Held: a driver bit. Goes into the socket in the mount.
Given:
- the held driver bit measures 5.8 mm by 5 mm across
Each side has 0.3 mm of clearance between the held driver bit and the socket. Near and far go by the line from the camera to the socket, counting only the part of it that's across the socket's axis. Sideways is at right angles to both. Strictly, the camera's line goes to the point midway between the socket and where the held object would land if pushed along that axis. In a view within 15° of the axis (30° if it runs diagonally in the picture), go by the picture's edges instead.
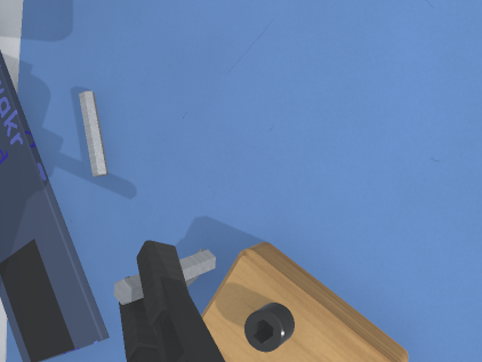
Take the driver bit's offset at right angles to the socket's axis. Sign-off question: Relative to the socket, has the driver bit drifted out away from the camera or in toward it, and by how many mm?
Out away from the camera, 2.8 mm

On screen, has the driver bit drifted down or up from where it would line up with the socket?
Up

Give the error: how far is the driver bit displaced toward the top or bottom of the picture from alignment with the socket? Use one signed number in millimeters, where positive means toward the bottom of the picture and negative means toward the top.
-22.5 mm

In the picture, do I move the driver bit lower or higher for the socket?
Move it lower in the picture.

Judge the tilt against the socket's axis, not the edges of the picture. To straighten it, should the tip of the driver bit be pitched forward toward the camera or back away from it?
The tip should be pitched back away from the camera.

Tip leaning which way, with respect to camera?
Toward the camera.

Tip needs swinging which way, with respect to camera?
Away from the camera.
